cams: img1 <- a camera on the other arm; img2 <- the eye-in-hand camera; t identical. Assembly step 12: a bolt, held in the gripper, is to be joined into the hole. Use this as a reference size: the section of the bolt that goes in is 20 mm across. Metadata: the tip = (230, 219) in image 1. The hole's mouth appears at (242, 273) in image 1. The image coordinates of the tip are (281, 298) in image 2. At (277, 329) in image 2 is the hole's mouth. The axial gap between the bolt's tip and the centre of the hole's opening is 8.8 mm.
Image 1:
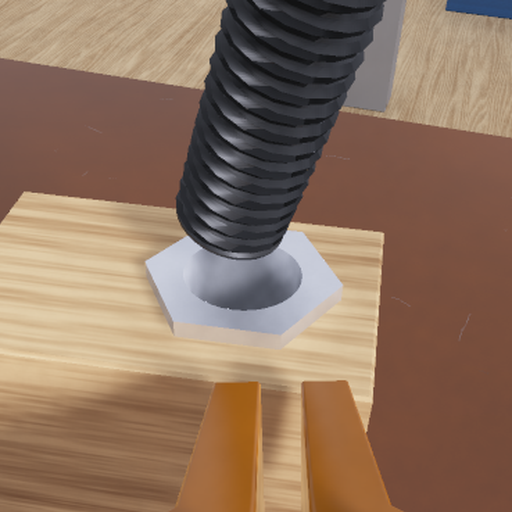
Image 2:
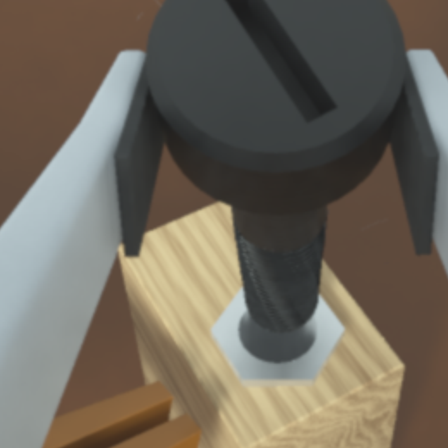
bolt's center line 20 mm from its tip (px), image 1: (263, 124)
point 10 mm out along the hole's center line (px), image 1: (243, 224)
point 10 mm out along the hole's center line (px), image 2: (277, 307)
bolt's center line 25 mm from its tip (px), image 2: (281, 268)
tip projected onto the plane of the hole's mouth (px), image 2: (281, 316)
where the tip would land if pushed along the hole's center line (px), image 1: (230, 262)
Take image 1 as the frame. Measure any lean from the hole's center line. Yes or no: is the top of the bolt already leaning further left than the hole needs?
no
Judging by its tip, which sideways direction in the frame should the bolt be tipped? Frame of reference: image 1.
Right
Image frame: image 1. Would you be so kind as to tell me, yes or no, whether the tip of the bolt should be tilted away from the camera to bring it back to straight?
No
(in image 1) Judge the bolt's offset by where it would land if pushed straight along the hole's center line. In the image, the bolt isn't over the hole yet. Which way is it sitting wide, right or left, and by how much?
Left, 2.3 mm
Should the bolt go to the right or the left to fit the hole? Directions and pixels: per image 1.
It should go to the right.
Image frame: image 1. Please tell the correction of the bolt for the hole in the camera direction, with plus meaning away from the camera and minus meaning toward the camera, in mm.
-3.3 mm
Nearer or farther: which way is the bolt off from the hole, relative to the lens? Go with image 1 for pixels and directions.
Farther
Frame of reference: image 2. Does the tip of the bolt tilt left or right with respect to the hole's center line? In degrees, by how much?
0.4° right
